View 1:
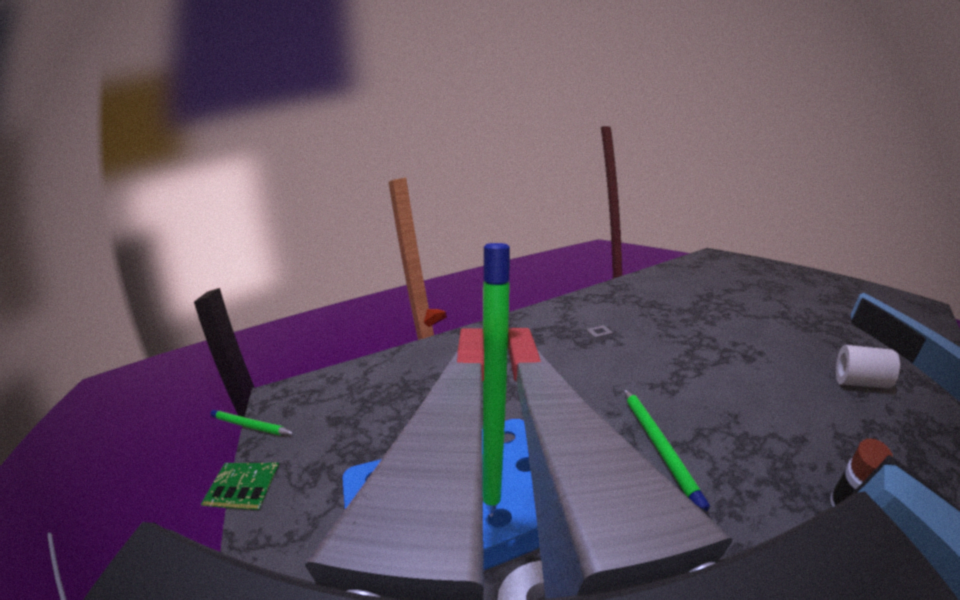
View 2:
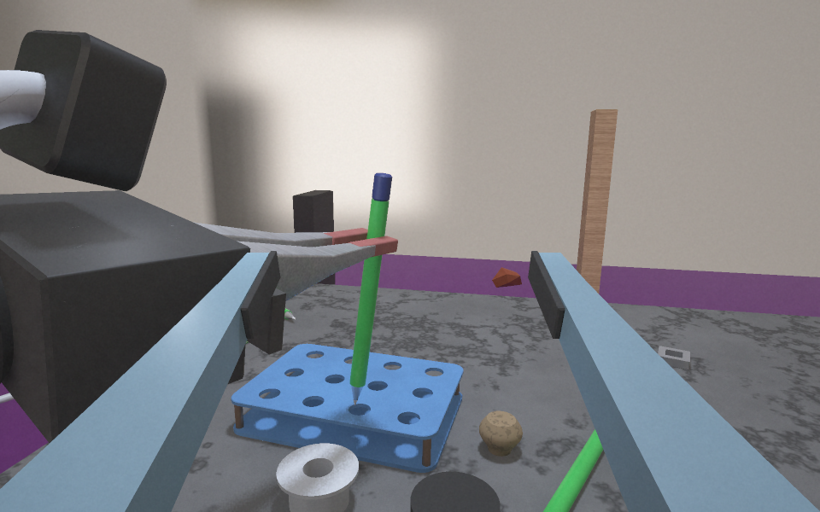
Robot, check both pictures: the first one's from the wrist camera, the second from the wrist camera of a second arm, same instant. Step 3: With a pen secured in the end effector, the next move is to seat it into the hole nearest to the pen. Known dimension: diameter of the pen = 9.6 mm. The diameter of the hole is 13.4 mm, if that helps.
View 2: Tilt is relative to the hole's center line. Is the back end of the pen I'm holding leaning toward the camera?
Yes.

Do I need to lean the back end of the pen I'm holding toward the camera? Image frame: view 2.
No.

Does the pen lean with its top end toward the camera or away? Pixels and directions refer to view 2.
toward

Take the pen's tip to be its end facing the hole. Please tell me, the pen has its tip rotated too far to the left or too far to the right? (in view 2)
Too far to the left.

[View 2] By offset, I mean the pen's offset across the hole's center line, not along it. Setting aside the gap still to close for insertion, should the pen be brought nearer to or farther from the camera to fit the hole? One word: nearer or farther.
nearer

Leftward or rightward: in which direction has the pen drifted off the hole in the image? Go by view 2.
Leftward

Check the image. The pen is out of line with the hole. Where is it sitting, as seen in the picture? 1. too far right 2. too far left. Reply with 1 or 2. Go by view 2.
2

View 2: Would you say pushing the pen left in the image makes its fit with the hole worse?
Yes
